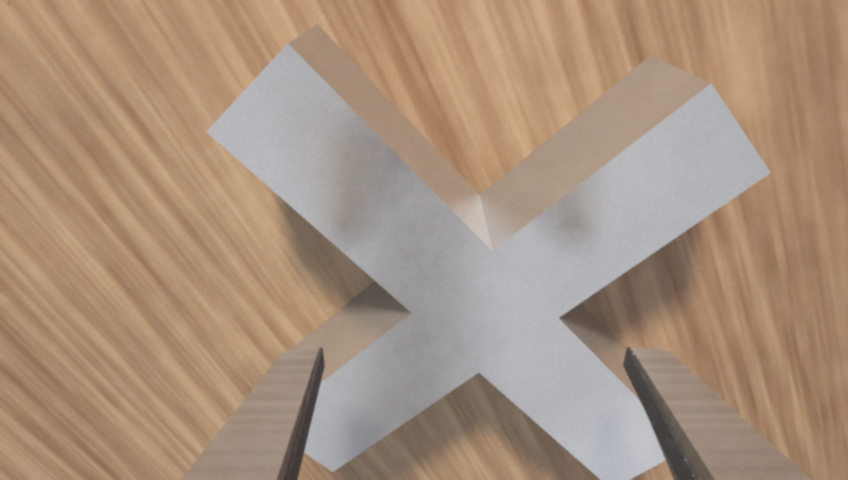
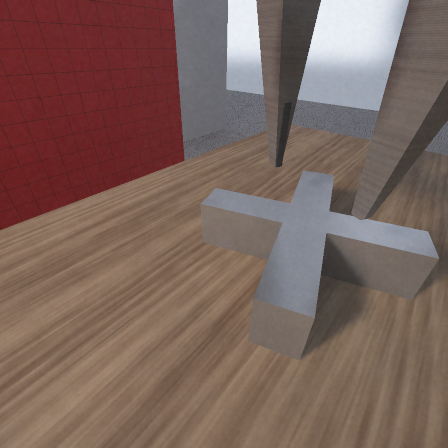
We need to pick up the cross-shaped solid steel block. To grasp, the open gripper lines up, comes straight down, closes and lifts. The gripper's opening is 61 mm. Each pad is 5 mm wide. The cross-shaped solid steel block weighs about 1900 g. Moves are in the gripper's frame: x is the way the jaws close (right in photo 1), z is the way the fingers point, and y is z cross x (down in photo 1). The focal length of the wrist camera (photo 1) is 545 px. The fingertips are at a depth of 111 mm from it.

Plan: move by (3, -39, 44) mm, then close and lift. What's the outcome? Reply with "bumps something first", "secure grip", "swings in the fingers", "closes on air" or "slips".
bumps something first

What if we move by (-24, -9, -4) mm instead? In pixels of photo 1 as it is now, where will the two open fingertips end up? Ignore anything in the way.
(191, 332) and (514, 331)

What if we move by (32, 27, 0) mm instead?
(477, 449) and (747, 449)
